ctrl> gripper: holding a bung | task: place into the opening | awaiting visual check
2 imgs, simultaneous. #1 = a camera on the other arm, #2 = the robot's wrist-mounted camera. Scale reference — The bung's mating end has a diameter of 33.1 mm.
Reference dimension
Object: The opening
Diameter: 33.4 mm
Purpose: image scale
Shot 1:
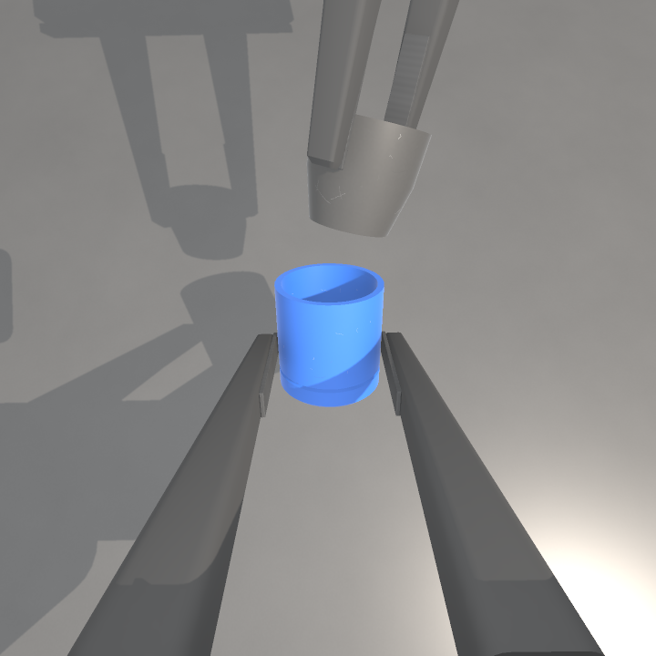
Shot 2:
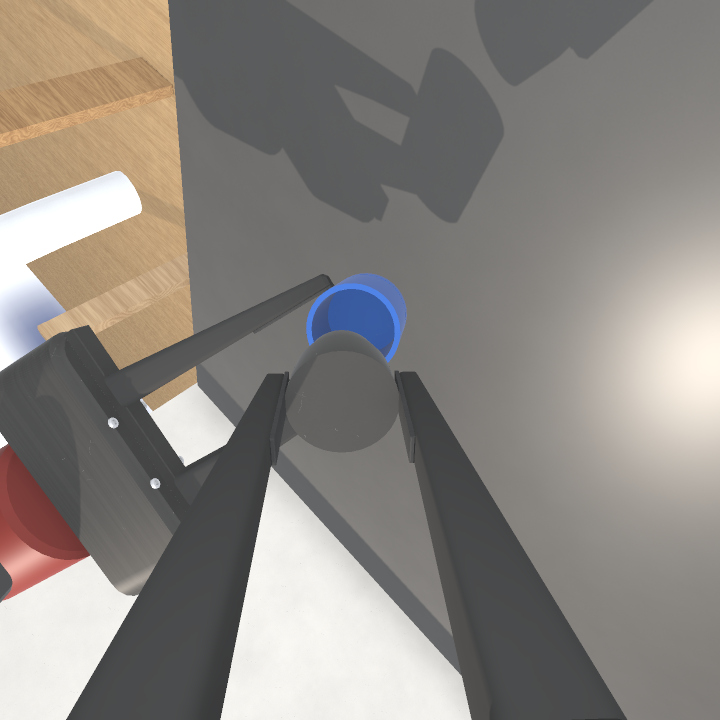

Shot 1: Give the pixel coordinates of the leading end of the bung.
(348, 225)

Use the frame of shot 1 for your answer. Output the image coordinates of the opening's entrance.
(329, 282)

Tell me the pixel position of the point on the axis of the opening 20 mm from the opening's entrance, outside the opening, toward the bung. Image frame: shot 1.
(329, 225)

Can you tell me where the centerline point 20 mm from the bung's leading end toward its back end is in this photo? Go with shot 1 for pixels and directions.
(363, 159)

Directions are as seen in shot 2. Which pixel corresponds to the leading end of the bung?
(341, 363)

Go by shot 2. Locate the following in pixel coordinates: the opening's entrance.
(352, 331)

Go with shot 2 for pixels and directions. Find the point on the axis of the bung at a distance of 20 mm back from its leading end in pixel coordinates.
(342, 388)

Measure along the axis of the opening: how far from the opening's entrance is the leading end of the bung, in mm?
21.0 mm

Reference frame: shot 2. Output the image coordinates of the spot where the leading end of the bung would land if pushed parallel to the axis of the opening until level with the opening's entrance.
(351, 349)

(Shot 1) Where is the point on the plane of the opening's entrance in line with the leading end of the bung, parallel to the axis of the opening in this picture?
(347, 286)

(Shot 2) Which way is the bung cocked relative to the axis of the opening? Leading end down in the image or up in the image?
Up

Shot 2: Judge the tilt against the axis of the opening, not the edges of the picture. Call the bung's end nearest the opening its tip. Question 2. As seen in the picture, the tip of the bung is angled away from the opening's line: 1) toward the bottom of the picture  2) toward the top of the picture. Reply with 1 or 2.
2

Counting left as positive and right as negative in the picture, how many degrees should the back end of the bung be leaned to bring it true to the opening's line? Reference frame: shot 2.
11°

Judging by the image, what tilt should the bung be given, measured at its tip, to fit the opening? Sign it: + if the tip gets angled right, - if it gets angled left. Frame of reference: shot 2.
11°

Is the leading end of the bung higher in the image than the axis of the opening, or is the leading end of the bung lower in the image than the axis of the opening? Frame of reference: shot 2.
Lower

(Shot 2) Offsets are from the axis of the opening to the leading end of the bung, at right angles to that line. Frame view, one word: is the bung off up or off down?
down

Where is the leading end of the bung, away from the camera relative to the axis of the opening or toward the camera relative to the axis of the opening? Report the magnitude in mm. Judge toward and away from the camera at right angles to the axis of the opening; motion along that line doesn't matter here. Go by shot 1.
4.0 mm toward

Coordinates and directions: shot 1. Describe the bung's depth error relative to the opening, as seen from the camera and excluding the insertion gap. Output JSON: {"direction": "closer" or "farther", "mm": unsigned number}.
{"direction": "closer", "mm": 4.0}

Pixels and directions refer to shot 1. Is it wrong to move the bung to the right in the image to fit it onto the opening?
Yes

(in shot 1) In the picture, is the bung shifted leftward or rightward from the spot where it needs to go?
It's shifted rightward.
